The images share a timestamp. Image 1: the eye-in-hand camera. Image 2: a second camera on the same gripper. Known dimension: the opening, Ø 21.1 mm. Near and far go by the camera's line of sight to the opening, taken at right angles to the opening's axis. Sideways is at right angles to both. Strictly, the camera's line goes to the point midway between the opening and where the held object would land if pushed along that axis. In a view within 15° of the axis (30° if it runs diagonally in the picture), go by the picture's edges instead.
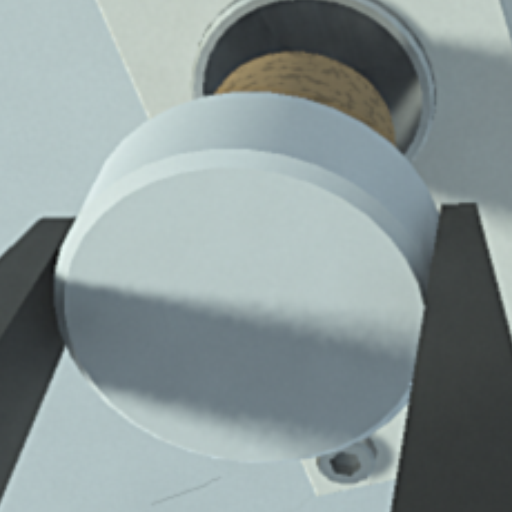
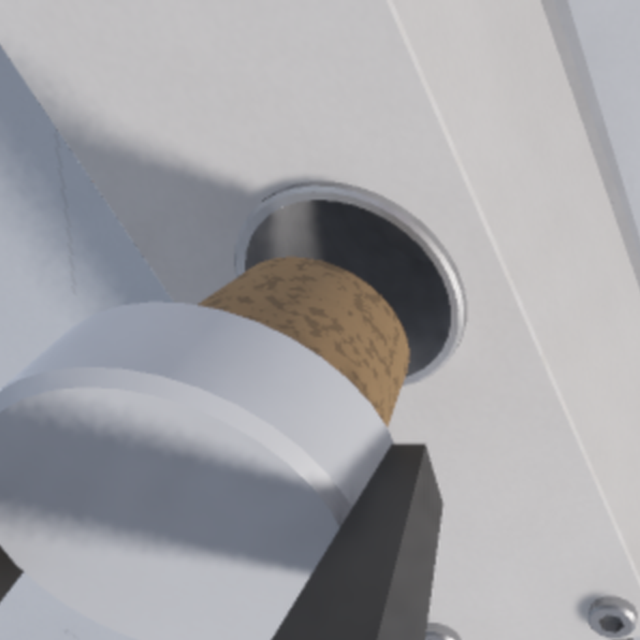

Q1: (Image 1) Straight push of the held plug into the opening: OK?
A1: Yes. It's lined up and straight, so slide it straight in.
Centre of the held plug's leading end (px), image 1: (301, 137)
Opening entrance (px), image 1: (313, 98)
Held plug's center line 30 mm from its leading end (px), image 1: (248, 319)
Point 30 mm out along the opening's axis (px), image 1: (266, 262)
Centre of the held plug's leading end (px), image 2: (320, 337)
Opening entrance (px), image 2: (349, 296)
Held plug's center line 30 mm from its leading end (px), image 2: (172, 533)
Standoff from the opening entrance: 0.8 cm
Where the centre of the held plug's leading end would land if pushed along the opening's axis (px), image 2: (350, 297)
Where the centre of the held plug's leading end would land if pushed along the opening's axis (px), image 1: (313, 97)
